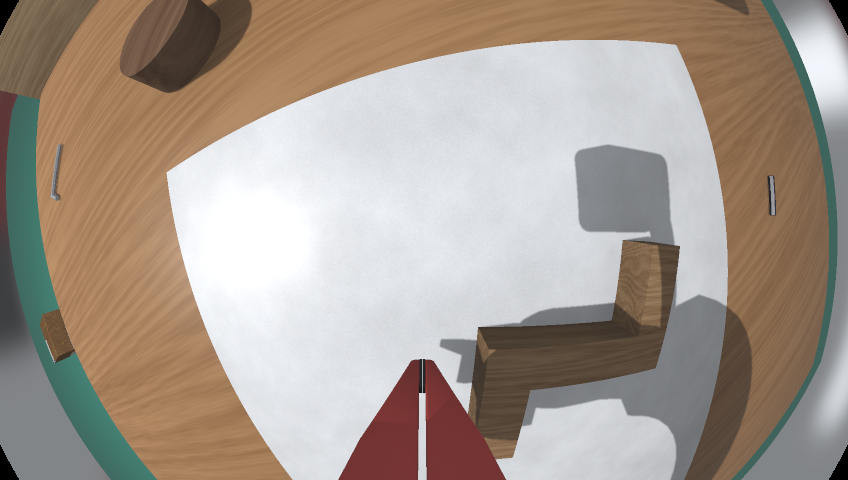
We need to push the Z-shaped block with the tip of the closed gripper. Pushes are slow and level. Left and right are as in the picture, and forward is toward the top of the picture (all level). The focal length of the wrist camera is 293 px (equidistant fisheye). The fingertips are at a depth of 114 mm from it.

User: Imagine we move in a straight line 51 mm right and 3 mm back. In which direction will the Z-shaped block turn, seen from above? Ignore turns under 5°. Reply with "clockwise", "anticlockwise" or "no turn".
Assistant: no turn

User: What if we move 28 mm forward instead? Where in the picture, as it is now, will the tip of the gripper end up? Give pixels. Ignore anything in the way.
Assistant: (422, 299)

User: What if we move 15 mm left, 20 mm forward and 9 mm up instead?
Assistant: (380, 325)
